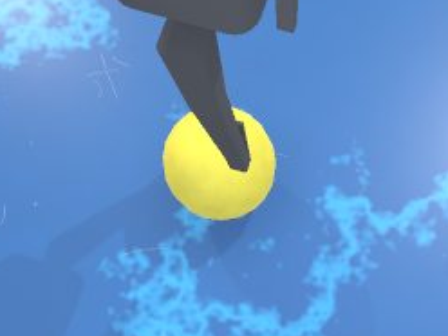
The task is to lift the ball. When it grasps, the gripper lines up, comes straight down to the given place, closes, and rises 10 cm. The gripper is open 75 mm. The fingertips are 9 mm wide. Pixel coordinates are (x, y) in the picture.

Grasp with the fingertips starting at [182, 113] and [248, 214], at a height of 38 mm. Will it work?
Yes
